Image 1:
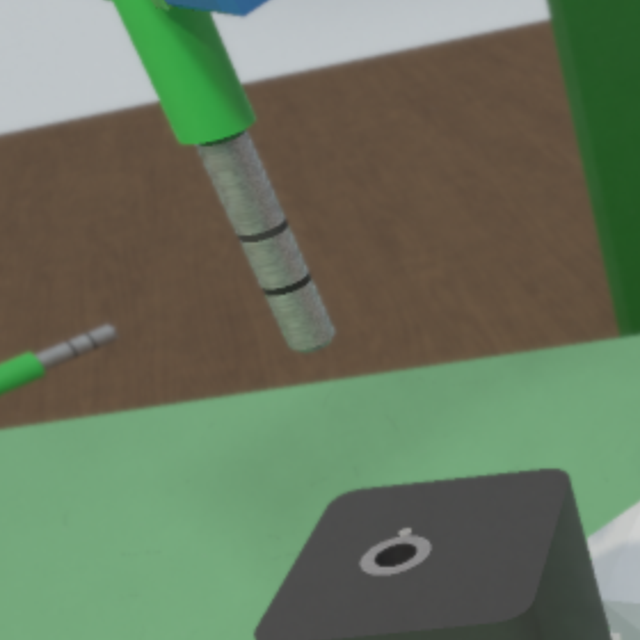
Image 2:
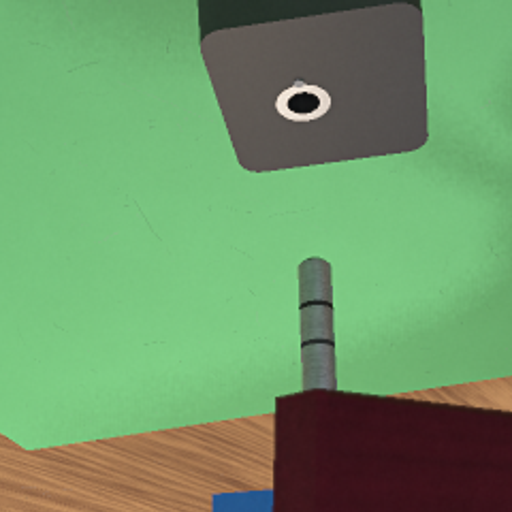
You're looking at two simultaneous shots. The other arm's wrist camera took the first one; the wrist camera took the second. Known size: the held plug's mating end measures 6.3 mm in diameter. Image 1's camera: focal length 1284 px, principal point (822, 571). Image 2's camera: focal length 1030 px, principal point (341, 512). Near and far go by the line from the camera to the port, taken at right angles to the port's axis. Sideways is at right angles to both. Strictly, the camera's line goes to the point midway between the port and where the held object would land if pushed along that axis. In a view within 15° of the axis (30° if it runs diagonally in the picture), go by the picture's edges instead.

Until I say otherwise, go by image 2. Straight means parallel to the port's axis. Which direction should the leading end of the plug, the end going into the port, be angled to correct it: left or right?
left
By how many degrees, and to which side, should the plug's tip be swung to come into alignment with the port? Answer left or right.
2 degrees, left
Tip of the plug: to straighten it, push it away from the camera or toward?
Away
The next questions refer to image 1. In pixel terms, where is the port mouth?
(395, 555)
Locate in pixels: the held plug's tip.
(314, 344)
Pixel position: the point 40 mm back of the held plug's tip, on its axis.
(179, 45)
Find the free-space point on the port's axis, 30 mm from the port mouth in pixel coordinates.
(331, 377)
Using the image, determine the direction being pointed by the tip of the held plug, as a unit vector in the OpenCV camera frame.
[0.16, 0.78, 0.61]
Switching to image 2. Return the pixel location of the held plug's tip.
(314, 262)
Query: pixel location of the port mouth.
(303, 103)
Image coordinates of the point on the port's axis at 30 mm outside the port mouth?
(315, 236)
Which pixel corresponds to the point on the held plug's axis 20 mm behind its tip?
(318, 362)
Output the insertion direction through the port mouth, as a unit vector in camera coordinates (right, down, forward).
[-0.08, -0.96, 0.28]
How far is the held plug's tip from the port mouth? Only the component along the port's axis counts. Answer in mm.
35 mm
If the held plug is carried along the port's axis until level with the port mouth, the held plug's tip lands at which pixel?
(300, 104)
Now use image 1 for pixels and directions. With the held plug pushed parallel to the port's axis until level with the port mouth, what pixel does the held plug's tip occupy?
(391, 556)
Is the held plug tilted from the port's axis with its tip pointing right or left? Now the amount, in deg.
Right, 4°
